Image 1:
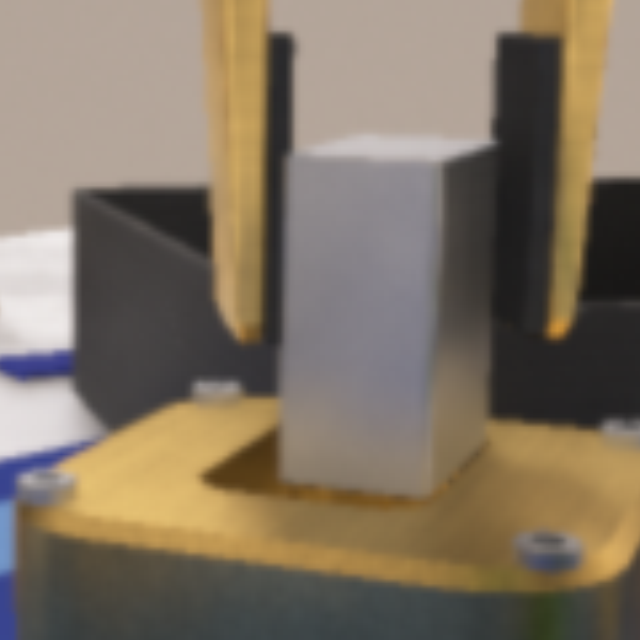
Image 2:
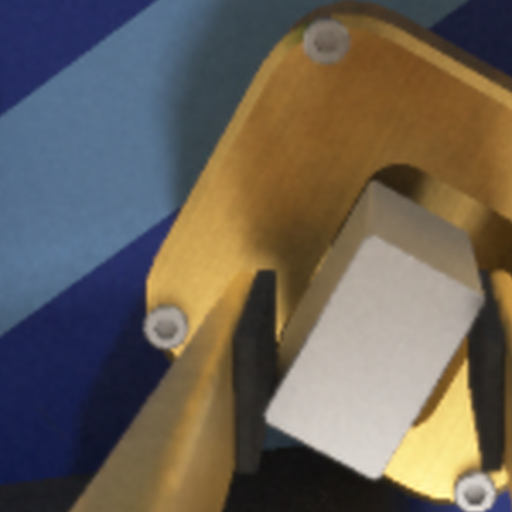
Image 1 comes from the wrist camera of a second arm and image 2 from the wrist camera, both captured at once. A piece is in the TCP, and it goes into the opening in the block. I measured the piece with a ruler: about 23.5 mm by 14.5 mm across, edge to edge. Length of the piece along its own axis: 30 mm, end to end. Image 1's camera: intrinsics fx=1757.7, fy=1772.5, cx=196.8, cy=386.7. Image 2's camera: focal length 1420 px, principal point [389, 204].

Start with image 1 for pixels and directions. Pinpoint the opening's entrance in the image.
[350, 458]

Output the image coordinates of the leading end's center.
[386, 461]

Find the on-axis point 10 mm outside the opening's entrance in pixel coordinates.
[353, 357]

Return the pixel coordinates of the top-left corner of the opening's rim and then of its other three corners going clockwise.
[182, 485], [294, 413], [499, 434], [419, 514]

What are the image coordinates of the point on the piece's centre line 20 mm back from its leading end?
[393, 255]

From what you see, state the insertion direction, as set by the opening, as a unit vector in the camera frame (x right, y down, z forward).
[-0.01, 0.98, 0.22]

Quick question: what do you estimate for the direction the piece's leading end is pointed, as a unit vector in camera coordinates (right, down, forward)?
[-0.01, 0.98, 0.22]

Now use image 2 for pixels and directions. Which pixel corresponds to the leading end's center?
[375, 285]

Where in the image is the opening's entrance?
[400, 299]

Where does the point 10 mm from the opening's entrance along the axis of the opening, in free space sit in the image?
[401, 322]

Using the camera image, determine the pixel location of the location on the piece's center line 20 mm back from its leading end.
[373, 332]

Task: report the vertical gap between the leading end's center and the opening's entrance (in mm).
0.2

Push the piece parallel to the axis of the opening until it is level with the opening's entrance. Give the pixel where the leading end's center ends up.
[375, 285]

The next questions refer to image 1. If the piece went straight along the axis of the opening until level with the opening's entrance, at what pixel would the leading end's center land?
[386, 462]

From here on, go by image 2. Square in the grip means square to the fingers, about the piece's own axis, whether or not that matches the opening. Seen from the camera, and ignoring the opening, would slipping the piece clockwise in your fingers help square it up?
No

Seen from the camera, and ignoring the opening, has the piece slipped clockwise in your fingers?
Yes

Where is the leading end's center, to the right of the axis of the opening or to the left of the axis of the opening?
left

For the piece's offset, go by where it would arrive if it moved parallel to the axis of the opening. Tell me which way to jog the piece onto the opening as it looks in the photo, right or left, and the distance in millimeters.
Right, 3.2 millimeters

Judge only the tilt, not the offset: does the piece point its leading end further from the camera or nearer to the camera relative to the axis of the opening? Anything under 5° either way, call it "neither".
neither

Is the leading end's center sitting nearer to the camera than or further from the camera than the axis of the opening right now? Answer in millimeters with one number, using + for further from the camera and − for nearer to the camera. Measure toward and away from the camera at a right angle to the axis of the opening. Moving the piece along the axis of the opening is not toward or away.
-1.8

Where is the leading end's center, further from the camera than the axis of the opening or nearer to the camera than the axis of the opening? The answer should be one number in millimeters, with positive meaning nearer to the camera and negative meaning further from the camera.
1.8
